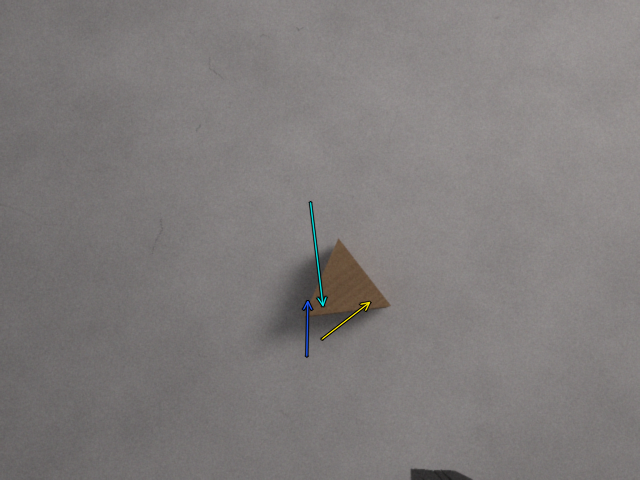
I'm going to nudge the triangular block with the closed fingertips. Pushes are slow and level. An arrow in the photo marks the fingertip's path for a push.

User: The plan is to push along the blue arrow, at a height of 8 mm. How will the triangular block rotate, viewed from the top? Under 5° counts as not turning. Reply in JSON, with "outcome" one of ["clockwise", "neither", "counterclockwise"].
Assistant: {"outcome": "clockwise"}
